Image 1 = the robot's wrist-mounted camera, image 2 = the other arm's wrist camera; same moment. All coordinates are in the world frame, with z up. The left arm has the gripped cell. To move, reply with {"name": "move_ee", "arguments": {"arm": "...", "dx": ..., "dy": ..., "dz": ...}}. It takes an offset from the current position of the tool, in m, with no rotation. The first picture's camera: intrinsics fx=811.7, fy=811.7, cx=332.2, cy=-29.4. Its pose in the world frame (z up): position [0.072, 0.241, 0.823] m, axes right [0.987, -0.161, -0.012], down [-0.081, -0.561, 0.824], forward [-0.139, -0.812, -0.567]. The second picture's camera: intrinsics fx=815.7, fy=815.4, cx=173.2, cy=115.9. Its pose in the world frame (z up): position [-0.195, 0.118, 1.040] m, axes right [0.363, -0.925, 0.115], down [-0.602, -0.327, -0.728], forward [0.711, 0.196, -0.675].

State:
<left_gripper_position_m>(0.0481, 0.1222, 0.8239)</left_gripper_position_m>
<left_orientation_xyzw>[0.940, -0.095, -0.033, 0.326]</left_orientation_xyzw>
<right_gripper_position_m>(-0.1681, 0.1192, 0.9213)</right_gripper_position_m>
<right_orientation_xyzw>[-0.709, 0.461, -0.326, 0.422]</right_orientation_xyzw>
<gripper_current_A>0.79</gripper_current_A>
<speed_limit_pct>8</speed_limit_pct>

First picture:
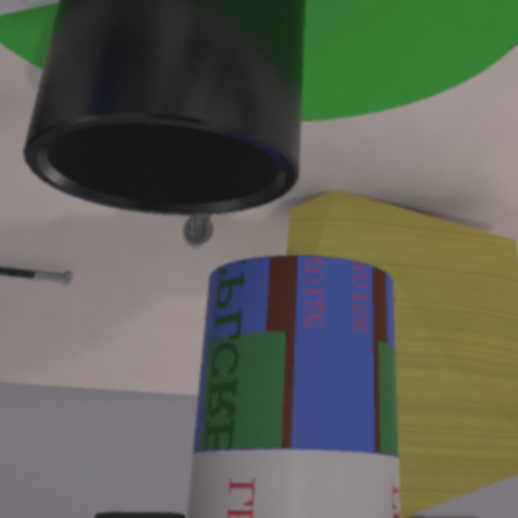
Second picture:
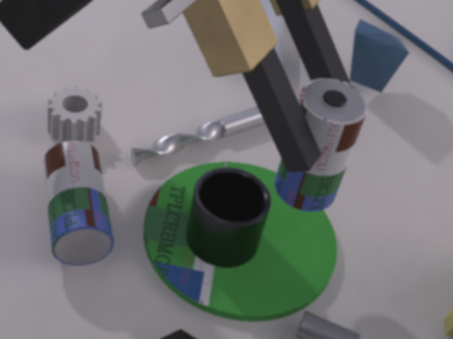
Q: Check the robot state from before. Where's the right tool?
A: (-0.1681, 0.1192, 0.9213)
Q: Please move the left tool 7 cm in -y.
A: {"name": "move_ee", "arguments": {"arm": "left", "dx": 0.0000, "dy": -0.0700, "dz": 0.0000}}
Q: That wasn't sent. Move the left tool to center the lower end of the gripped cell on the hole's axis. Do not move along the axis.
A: {"name": "move_ee", "arguments": {"arm": "left", "dx": -0.0119, "dy": 0.0270, "dz": 0.0000}}
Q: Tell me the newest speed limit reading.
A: 8%
